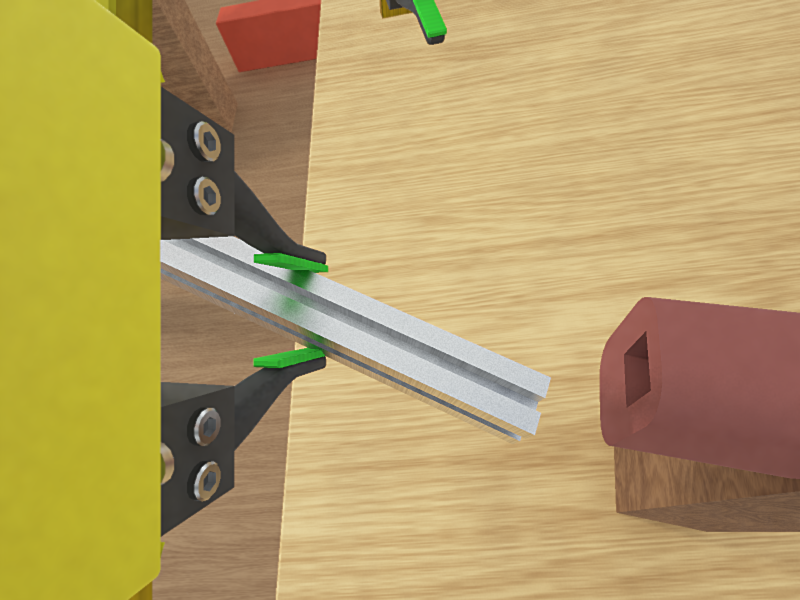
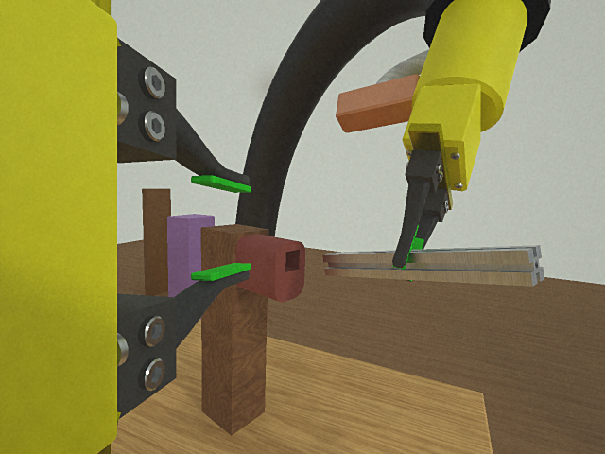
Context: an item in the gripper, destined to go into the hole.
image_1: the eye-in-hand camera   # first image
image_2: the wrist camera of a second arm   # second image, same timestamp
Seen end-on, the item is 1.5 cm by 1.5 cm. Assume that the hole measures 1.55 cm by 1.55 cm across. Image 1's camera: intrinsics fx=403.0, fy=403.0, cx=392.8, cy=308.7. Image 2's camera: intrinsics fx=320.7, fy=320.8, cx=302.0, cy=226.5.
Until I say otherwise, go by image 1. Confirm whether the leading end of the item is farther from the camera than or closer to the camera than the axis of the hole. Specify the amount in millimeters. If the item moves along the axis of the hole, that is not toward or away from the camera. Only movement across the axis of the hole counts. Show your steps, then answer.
Image 1: tip at (531, 412), hole at (636, 370)
Image 2: tip at (331, 263), hole at (292, 260)
Let g be the gap along the axis, d the offset away from image 1's camera, and s the offset downward in image 1
s ≈ 14.4 mm
In image 1 it looks 21.7 mm out along the axis: 0.95 g + 0.32 d - 0.02 s = 21.7
In image 2 it looks -4.5 mm across the axis (down is positive): 1.0 d + 0.03 s = -4.5
Solving: g = 24.8 mm, d = -4.9 mm
Final answer: 4.9 mm closer
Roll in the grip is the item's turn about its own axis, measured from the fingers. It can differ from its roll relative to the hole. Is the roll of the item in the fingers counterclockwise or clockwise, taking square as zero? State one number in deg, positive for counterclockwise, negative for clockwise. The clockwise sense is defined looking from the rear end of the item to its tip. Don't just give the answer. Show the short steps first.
Across its tip, its midline runs from (522, 439) to (538, 385)
Square in the fingers, that would run from (518, 438) to (543, 385)
So it's rolled about 29° counterclockwise
Final answer: 29
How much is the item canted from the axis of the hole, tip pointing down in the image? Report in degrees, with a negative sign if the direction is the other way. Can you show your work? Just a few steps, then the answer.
Tip at (531, 412)
50 mm back along its center line: (354, 331)
If it were straight, that would be at (345, 380)
The difference has a component of 50.2 px up in the image
At about 3.68 px/mm, that's 50.2 / 3.68 = 13.6 mm
Its rear end leans asin(13.6 / 50) = 16° that way, so its tip points down in the image
Final answer: 16
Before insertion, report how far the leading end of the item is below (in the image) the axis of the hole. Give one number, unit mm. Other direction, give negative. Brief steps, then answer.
Tip at (531, 412), hole at (636, 370)
Gap along the axis ≈ 24.9 mm
Pushed straight in, it lands at (639, 430)
Its miss has a component of 58.7 px down in the image
Scale that way ≈ 4.08 px/mm
Offset = 58.7 / 4.08 = 14.4 mm
Final answer: 14.4
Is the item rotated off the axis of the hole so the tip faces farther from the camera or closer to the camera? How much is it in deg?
8 deg farther
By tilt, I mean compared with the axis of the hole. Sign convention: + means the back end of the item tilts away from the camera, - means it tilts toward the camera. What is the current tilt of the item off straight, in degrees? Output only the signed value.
-8
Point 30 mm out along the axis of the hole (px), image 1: (514, 353)
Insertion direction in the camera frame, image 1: [0.97, 0.12, -0.22]
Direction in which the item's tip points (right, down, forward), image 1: [0.91, 0.40, -0.12]
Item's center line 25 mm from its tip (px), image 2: (356, 263)
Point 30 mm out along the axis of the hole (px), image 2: (325, 268)
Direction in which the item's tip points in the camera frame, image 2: [-0.60, 0.09, 0.79]
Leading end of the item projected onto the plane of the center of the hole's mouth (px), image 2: (305, 257)
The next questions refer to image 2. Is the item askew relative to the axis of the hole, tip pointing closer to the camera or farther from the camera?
Farther
